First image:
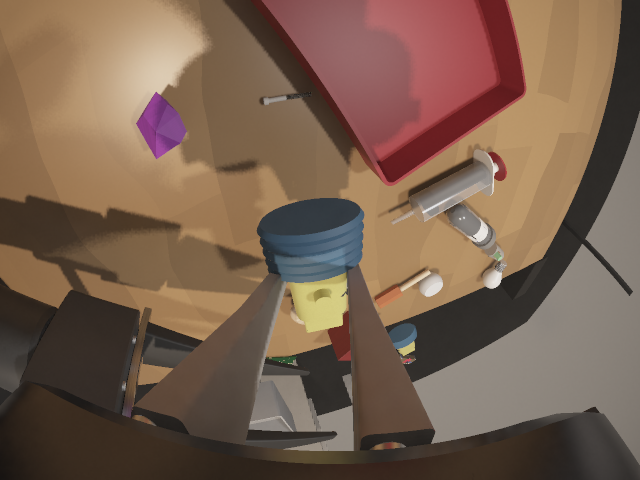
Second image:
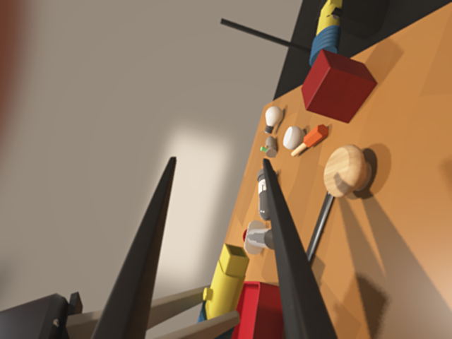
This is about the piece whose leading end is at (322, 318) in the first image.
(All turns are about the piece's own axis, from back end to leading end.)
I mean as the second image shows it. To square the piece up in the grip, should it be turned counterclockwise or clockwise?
counterclockwise
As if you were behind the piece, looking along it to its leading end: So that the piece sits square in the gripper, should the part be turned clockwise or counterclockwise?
clockwise
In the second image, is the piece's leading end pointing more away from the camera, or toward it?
toward
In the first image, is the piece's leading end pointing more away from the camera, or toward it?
away
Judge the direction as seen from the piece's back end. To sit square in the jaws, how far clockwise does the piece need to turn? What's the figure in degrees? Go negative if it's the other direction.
13
